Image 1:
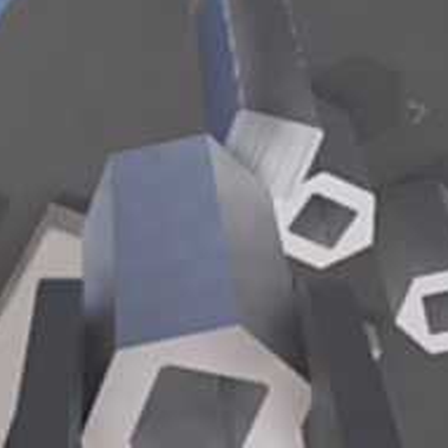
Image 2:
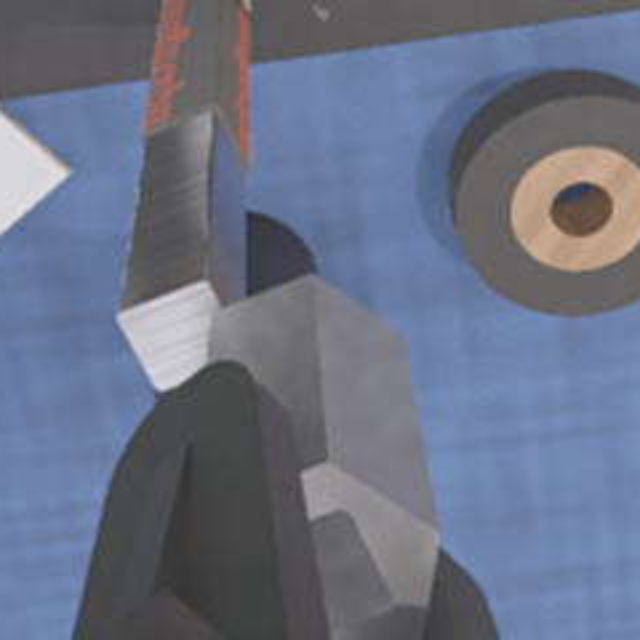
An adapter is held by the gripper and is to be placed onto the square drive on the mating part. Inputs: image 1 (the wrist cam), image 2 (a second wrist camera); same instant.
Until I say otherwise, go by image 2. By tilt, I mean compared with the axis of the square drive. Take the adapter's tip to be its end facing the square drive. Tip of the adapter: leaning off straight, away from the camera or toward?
Away
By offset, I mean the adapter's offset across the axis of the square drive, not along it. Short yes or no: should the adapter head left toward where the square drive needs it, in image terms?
Yes
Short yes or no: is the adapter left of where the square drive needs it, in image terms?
No
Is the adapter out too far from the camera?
Yes
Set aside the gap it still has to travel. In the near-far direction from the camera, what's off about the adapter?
It's too far from the camera.
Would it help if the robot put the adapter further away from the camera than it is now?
No
